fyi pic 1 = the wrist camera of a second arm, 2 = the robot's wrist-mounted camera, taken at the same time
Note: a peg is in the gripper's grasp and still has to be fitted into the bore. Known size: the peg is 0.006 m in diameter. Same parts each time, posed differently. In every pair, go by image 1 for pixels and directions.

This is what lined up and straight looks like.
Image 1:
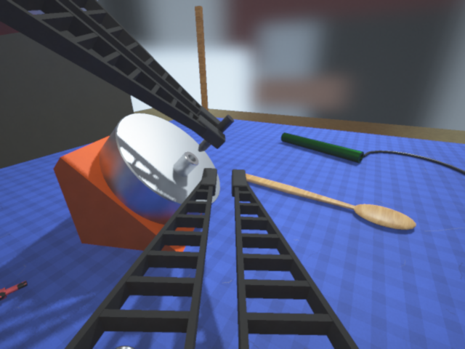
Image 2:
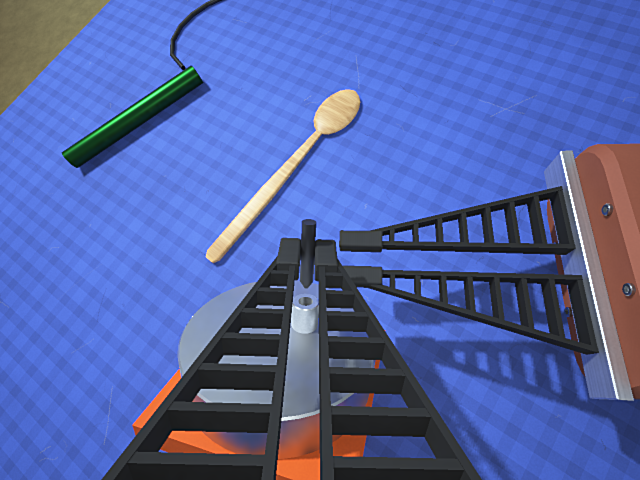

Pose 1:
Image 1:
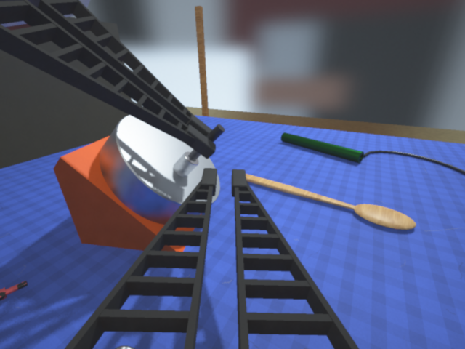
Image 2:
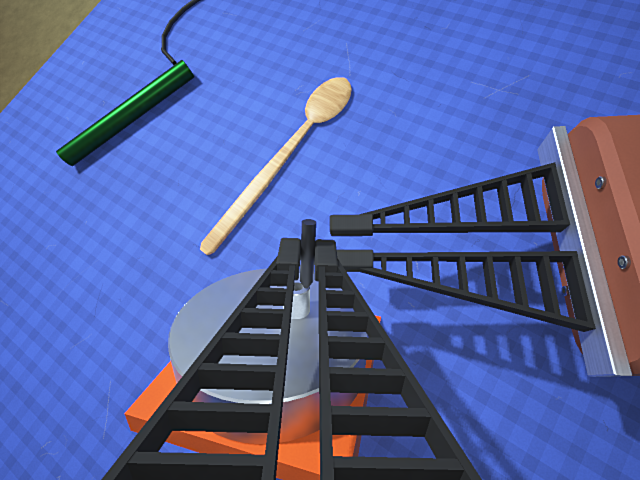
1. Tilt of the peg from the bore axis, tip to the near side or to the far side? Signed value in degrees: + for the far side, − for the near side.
+1.8
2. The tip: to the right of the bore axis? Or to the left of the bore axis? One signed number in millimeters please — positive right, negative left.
-0.5
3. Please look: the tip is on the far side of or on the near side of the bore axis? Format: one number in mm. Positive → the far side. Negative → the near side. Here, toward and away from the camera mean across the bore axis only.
-4.9
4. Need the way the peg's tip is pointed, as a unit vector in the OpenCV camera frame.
[-0.68, 0.58, 0.44]

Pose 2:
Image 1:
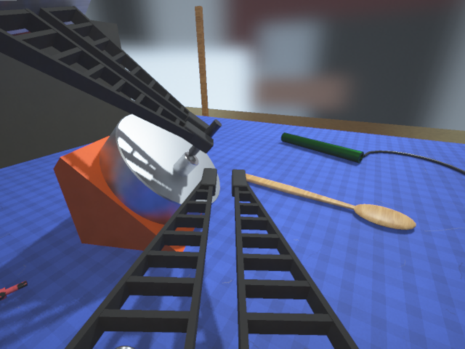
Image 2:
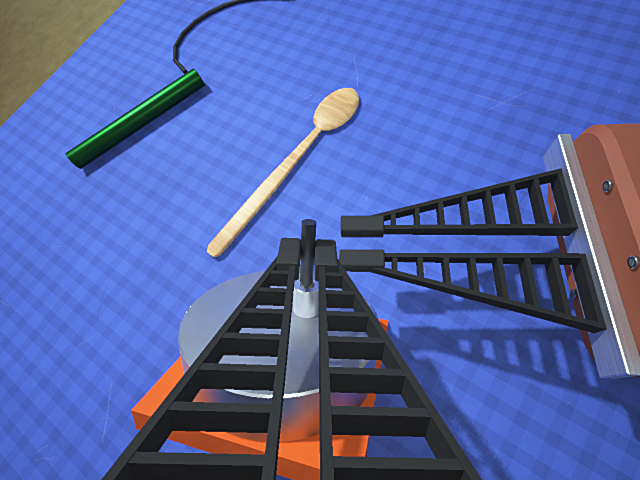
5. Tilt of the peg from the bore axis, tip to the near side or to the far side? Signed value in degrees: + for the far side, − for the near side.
+1.4
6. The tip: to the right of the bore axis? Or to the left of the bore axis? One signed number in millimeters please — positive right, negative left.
-2.4
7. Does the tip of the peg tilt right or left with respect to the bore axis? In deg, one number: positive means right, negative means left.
+2.3
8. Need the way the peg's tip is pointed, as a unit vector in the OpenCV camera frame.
[-0.65, 0.62, 0.45]

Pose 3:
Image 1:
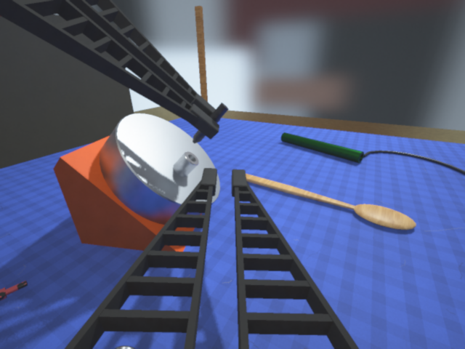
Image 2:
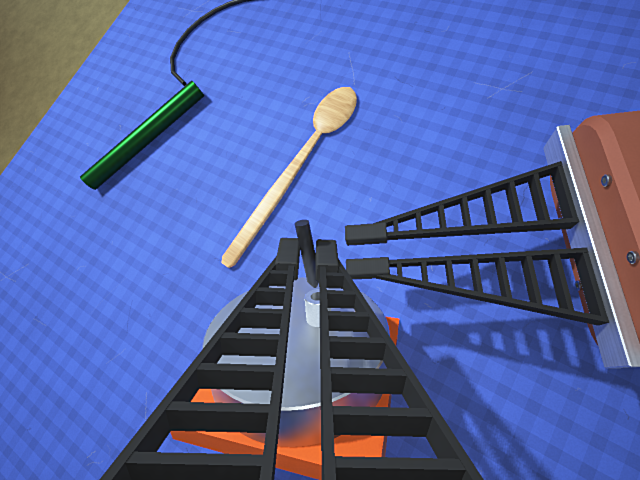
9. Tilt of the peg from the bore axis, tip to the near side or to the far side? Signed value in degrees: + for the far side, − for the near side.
-6.1
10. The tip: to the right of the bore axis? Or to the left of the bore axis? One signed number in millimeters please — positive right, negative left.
-6.4
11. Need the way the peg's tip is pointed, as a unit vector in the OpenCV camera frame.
[-0.67, 0.67, 0.33]

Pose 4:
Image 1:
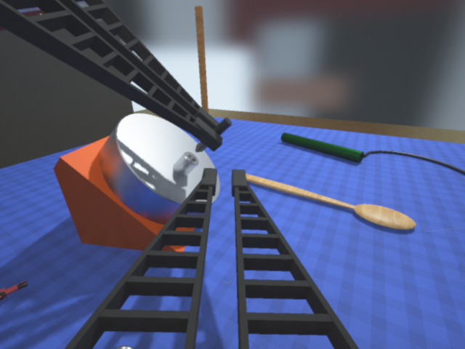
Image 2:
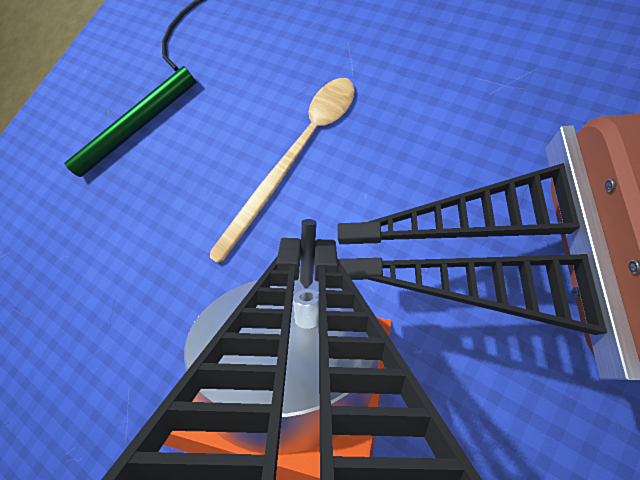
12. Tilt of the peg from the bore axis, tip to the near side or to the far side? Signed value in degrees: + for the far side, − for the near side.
+3.5
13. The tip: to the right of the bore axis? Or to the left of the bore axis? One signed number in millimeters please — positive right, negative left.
-1.2
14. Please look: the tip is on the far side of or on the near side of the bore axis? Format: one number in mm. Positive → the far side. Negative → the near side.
-0.4
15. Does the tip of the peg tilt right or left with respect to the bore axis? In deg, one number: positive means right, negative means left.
-2.8
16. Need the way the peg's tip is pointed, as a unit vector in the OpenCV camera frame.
[-0.70, 0.54, 0.46]

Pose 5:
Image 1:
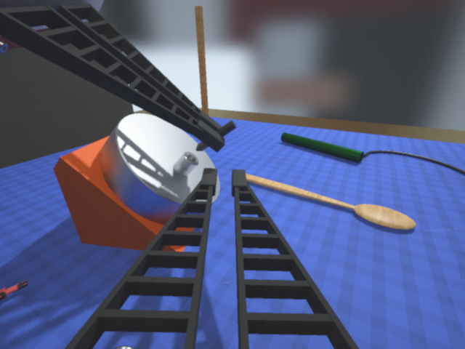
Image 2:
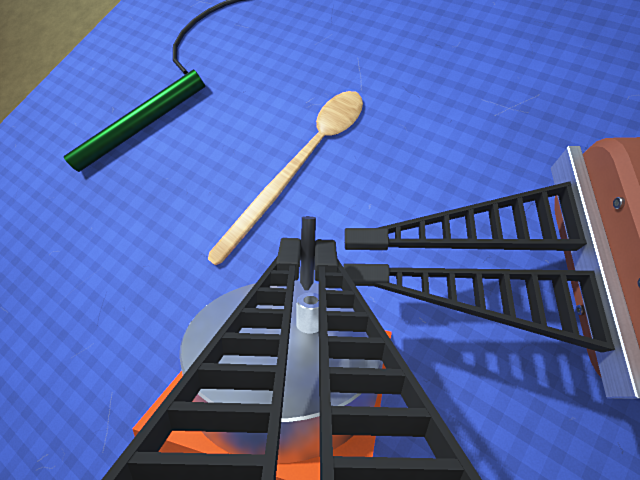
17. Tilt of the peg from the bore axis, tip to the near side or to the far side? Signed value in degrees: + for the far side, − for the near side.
-3.4
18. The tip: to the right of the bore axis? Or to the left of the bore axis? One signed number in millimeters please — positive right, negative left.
-1.6
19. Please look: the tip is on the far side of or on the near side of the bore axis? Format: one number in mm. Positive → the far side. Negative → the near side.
+1.7
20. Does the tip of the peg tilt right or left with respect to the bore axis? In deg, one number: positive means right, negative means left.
-10.1
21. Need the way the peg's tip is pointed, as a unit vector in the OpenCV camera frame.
[-0.81, 0.49, 0.33]
